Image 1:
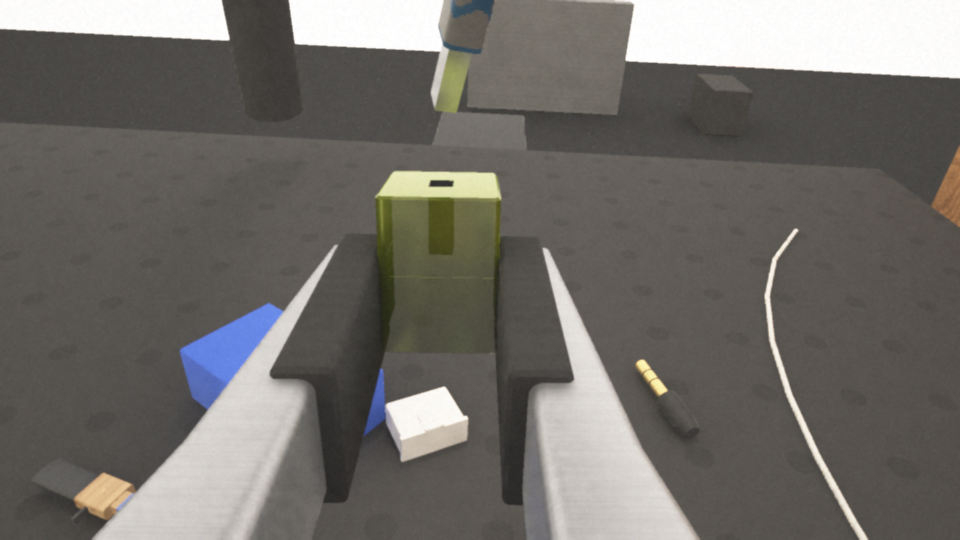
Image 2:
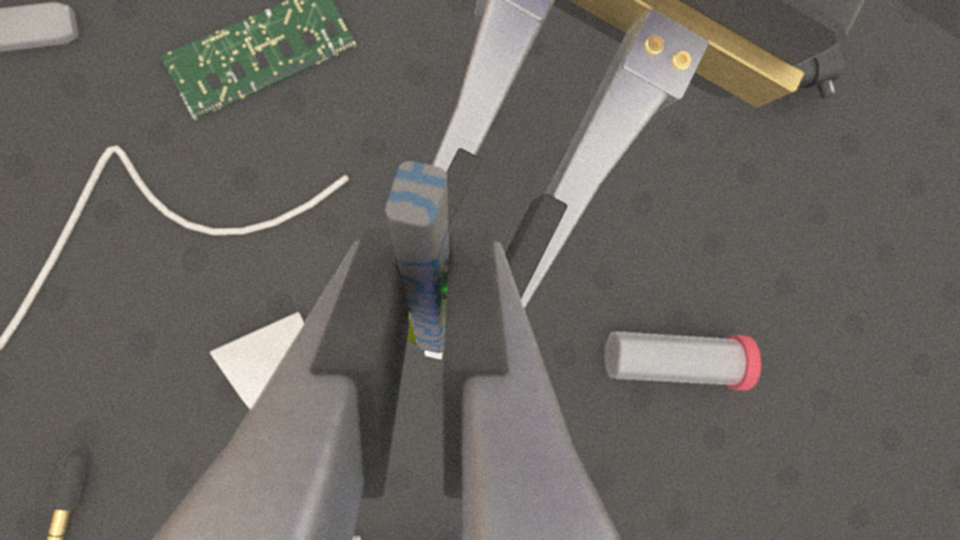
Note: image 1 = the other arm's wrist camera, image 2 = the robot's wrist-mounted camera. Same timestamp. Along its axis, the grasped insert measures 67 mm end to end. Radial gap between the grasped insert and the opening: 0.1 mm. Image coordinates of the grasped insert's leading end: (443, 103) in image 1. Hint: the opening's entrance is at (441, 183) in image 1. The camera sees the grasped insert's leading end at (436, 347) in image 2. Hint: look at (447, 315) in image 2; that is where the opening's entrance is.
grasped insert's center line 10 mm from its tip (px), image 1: (458, 42)
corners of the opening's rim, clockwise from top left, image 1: (430, 179), (454, 180), (453, 187), (428, 186)
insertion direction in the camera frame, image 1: [-0.02, 0.94, 0.34]
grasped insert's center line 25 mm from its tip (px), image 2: (431, 309)
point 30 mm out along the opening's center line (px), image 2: (448, 344)
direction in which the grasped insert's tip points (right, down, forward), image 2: [-0.03, 0.38, 0.92]
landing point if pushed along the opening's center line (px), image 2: (436, 335)
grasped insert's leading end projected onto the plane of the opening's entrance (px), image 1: (443, 176)

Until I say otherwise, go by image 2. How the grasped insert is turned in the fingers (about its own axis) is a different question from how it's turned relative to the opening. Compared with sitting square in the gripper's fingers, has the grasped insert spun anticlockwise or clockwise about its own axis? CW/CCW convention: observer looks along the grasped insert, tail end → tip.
clockwise

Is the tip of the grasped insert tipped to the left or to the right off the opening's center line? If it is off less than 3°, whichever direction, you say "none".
none

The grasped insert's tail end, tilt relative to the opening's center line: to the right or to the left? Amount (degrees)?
1° left

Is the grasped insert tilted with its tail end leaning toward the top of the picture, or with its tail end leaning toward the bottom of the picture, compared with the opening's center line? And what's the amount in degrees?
28° up

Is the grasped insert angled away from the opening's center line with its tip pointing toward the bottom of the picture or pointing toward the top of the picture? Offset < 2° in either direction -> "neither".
down

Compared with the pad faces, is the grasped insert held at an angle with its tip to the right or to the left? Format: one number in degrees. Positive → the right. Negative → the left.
0

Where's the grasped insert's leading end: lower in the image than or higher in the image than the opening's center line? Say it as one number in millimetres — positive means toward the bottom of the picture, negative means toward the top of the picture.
5

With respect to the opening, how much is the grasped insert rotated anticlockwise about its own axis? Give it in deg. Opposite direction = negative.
14

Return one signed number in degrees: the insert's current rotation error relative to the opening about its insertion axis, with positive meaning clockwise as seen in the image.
-14
